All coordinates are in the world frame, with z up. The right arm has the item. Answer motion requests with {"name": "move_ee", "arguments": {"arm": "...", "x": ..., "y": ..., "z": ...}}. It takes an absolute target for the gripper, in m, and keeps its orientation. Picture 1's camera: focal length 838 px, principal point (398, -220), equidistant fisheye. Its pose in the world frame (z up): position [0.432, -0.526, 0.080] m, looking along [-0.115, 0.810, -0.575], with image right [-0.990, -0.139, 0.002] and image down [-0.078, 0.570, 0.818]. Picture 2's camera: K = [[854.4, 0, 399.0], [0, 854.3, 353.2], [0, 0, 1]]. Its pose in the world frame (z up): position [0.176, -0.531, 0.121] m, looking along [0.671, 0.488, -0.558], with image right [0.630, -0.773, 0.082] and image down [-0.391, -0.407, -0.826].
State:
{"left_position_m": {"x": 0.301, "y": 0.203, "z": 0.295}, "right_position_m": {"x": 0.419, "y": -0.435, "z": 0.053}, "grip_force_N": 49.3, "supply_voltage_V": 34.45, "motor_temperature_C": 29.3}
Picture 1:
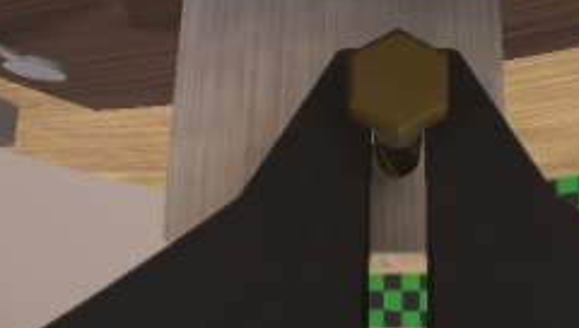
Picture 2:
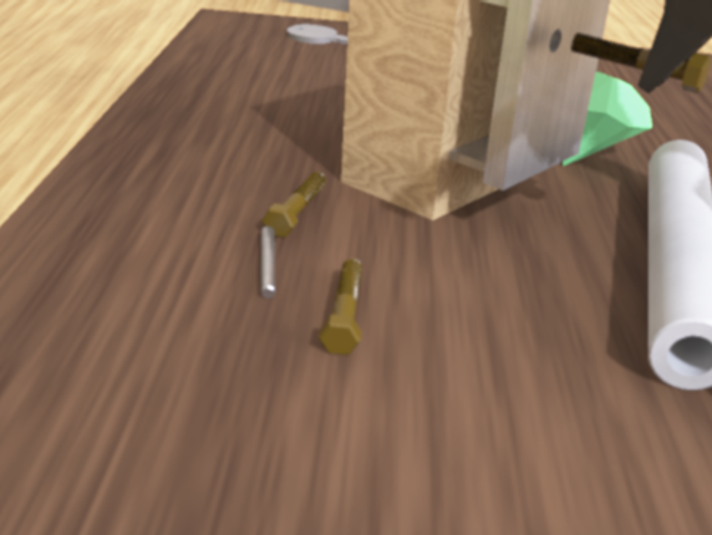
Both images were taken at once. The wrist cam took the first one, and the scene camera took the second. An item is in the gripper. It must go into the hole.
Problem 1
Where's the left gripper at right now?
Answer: {"x": 0.301, "y": 0.203, "z": 0.295}
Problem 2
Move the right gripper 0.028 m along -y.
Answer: {"name": "move_ee", "arguments": {"arm": "right", "x": 0.419, "y": -0.463, "z": 0.053}}
